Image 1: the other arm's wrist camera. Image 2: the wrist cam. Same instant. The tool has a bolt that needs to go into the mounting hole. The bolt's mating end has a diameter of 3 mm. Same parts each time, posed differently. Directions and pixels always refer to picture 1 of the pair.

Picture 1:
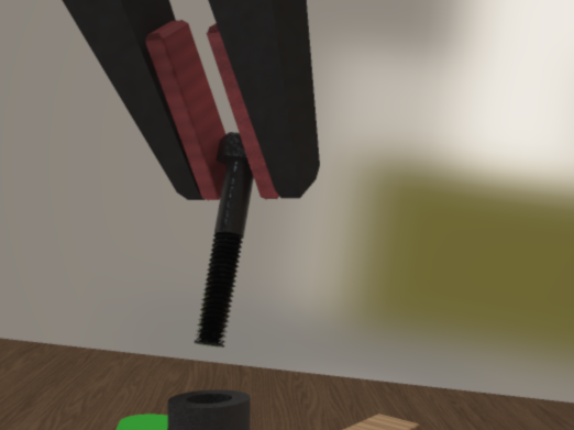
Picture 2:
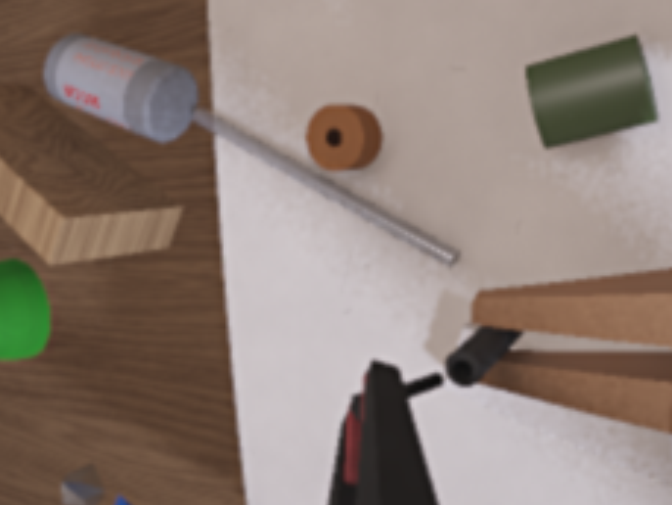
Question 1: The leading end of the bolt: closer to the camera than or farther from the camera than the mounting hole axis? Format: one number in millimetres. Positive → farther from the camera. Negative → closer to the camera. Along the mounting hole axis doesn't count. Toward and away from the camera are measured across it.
3

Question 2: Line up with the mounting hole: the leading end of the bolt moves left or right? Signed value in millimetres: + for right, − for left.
0
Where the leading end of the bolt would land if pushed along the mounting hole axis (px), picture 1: [208, 391]

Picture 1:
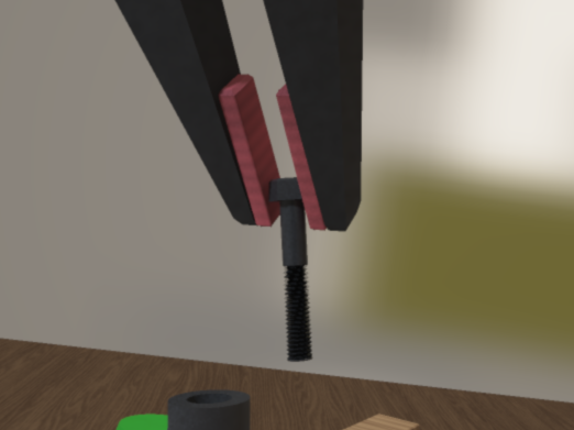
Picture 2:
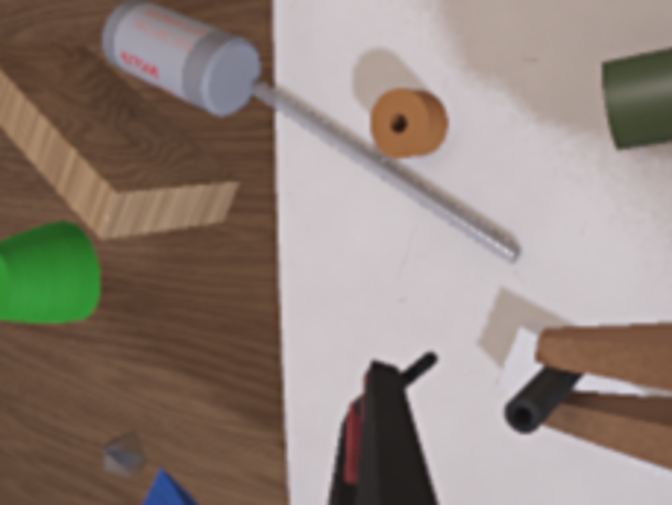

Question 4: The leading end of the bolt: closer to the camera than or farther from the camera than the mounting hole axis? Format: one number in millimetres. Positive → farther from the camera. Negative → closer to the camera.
17

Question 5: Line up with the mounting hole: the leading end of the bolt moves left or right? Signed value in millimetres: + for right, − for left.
-9
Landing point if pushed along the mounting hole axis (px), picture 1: [300, 361]

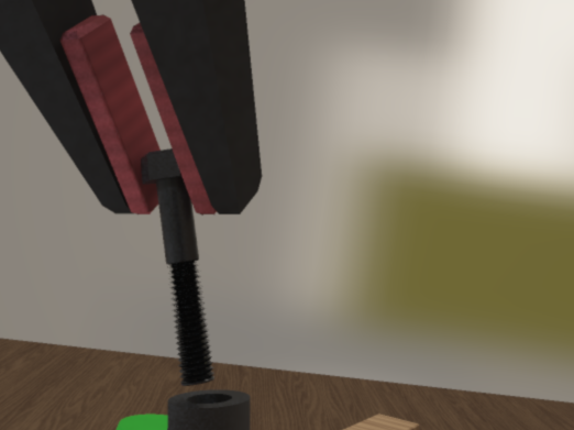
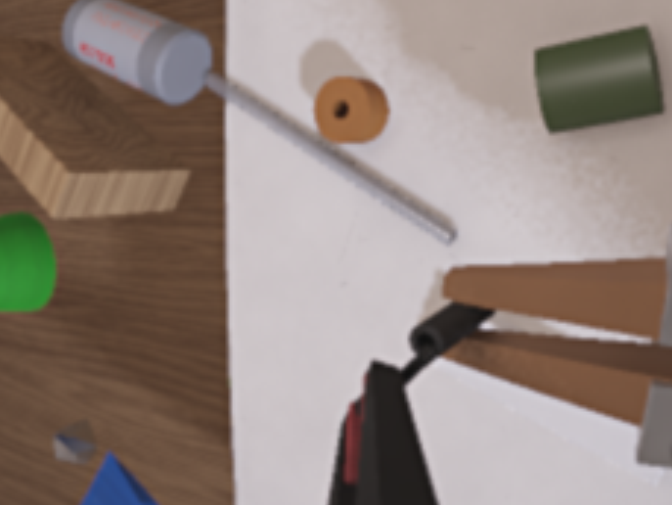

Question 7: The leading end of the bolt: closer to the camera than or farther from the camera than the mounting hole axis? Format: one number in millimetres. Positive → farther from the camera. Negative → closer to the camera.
-2

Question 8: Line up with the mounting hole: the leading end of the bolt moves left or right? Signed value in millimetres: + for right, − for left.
1
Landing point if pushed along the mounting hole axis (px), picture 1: [197, 403]

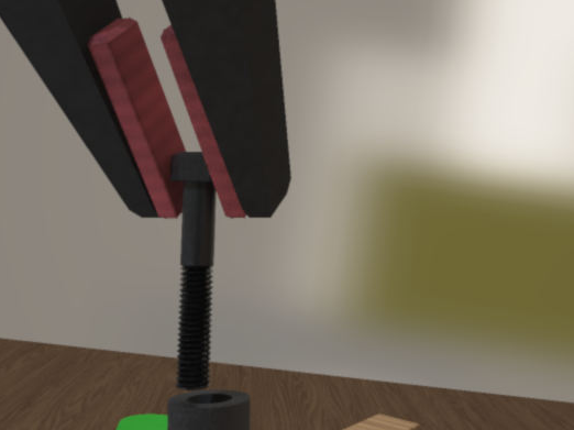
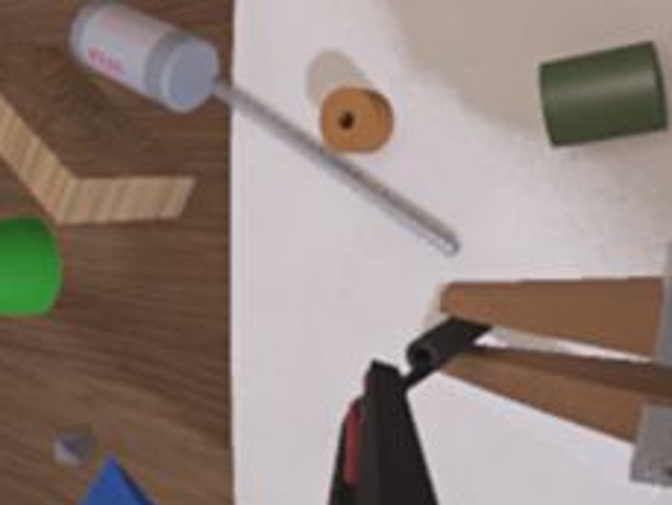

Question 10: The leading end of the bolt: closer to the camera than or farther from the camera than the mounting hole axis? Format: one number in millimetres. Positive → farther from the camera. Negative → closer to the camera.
-2

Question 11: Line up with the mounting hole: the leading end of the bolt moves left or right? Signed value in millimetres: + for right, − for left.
1
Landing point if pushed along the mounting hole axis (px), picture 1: [192, 403]

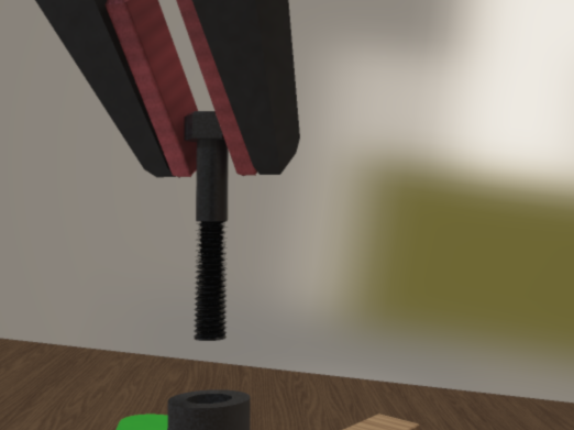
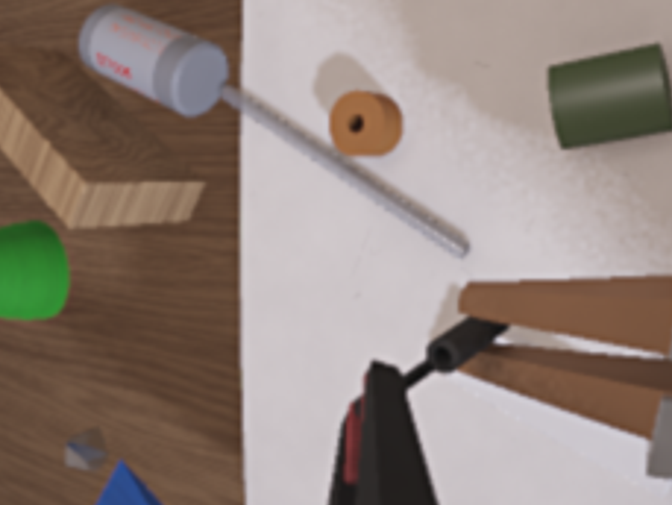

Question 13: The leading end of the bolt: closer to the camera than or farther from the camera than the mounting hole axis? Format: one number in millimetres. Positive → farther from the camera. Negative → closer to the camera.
0

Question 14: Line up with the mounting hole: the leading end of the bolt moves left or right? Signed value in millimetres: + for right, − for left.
0
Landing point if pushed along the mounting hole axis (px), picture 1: [209, 398]

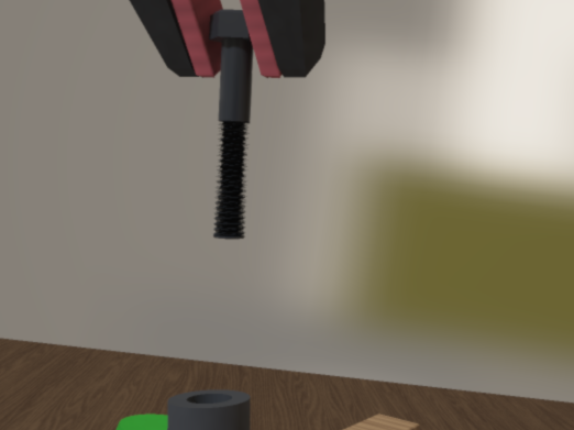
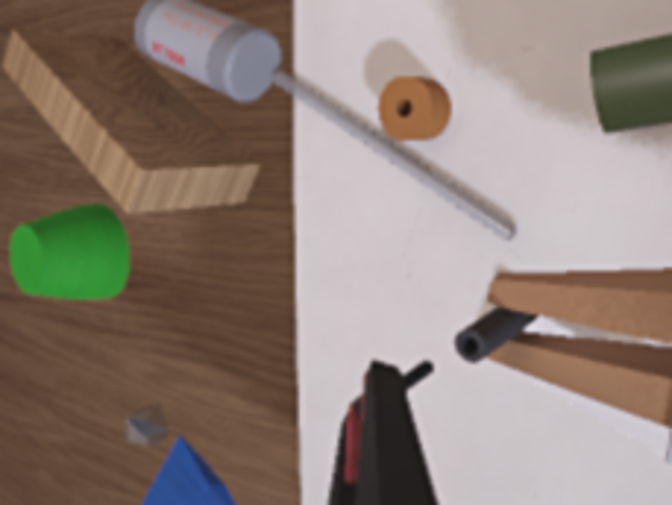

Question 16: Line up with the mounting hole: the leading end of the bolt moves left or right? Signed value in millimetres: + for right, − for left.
-2
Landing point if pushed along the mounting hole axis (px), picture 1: [227, 397]
